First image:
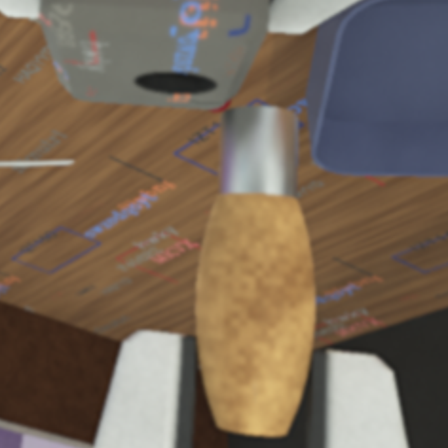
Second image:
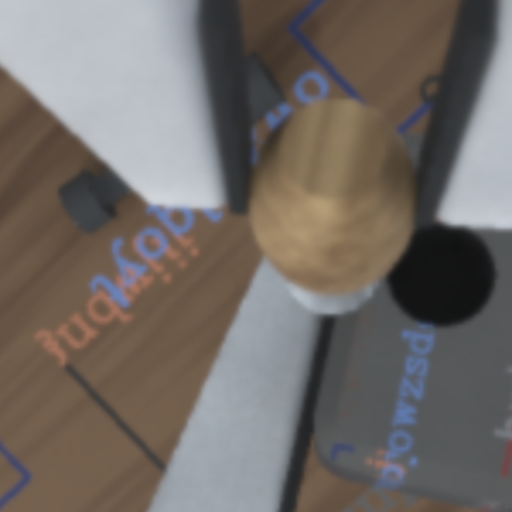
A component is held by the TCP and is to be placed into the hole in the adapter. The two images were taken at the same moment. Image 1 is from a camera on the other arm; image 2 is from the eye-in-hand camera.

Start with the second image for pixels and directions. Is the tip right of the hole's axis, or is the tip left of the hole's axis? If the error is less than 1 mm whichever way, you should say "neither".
left

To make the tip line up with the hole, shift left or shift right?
right

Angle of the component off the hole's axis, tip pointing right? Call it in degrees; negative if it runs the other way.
1

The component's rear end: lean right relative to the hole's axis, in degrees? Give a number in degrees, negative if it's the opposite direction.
-1

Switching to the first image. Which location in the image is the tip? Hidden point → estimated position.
[258, 114]

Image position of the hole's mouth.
[175, 83]

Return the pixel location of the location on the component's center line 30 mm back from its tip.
[252, 369]

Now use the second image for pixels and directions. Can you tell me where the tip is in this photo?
[332, 268]

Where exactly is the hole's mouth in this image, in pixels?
[440, 274]

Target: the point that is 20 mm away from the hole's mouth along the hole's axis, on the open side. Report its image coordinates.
[461, 219]

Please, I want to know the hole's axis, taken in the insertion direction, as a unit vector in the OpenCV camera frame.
[0.10, 0.16, 0.98]

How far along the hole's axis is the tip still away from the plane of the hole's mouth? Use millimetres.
4.1 mm

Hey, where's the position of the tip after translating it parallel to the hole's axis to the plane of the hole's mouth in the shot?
[331, 278]

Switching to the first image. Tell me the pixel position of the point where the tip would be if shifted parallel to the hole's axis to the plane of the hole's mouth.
[260, 83]
